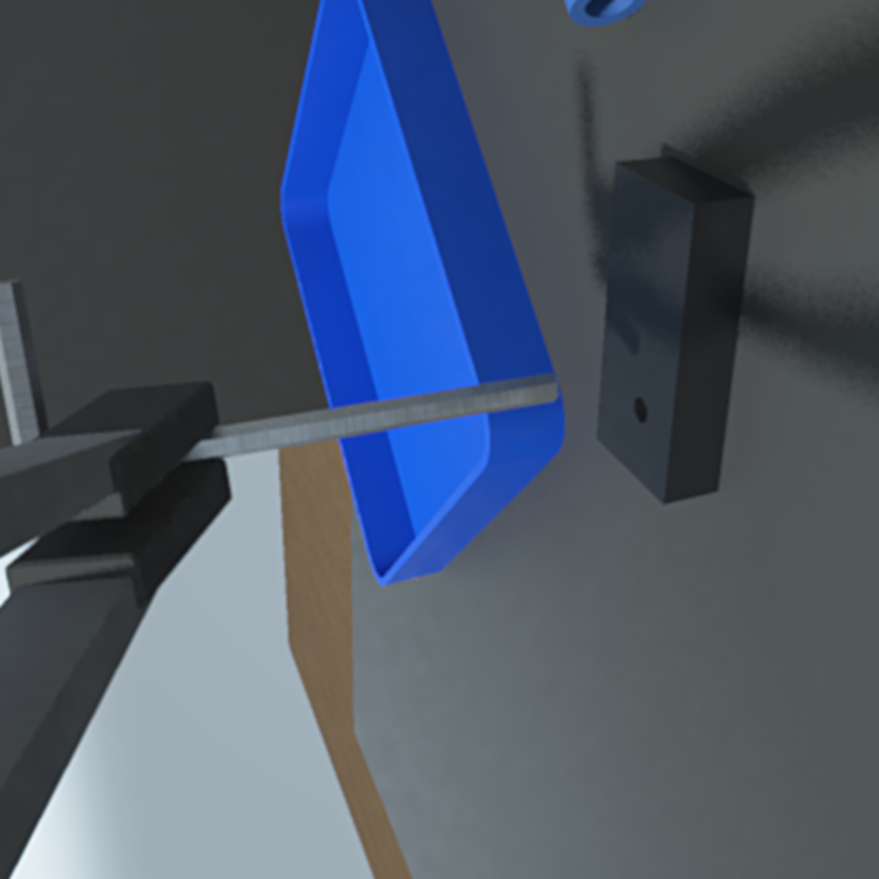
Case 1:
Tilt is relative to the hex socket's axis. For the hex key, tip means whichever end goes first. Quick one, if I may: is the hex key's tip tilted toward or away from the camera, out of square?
Toward

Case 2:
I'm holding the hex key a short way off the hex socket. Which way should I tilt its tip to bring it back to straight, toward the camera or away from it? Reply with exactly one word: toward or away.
away

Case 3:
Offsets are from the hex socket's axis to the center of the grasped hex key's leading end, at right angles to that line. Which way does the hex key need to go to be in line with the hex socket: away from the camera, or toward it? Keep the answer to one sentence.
It needs to go away from the camera.

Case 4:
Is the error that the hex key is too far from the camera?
No

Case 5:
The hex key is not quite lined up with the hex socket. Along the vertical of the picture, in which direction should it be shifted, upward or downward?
Downward
